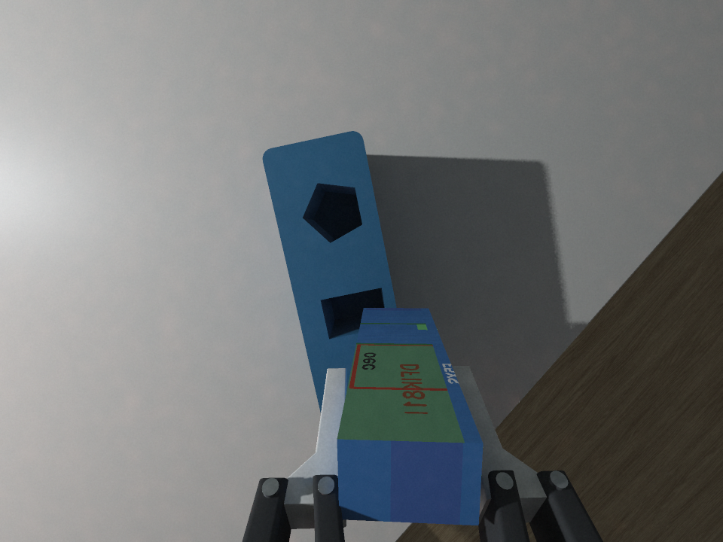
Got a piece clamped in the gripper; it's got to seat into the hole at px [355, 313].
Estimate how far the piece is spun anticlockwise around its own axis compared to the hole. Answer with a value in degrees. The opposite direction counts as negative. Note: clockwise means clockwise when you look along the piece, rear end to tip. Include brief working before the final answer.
Across its tip, its midline runs from [363, 327] to [428, 328]
Matched to the hole, that would run from [364, 333] to [427, 322]
So it's rolled about 11° clockwise
So: -11
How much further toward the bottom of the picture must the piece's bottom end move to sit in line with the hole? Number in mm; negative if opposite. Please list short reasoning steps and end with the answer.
Tip at [395, 328], hole at [355, 313]
Gap along the axis ≈ 10.0 mm
Pushed straight in, it lands at [394, 323]
Its miss has a component of 10.0 px toward the bottom of the picture
Scale that way ≈ 1.66 px/mm
Offset = 10.0 / 1.66 = 6.0 mm
So: -6.0
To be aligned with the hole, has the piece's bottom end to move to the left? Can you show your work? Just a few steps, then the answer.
Tip at [395, 328], hole at [355, 313]
Gap along the axis ≈ 10.0 mm
Pushed straight in, it lands at [394, 323]
Its miss has a component of 39.1 px to the right
Scale that way ≈ 1.7 px/mm
Offset = 39.1 / 1.7 = 23.0 mm
So: Yes
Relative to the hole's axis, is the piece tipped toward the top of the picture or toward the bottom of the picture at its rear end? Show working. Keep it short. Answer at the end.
Tip at [395, 328]
50 mm back along its center line: [399, 367]
If it were straight, that would be at [406, 359]
The difference has a component of 8.3 px toward the bottom of the picture
At about 2.25 px/mm, that's 8.3 / 2.25 = 3.7 mm
Its rear end leans asin(3.7 / 50) = 4° that way, so its tip points toward the top of the picture
So: Down
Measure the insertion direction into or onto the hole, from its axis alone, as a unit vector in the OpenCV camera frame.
[0.00, -0.11, 0.99]
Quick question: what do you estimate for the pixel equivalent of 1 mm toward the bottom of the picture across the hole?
1.7
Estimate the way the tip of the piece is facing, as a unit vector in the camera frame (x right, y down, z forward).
[0.06, -0.19, 0.98]
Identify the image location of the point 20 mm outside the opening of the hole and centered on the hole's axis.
[354, 322]
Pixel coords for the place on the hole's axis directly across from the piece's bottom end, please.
[354, 317]
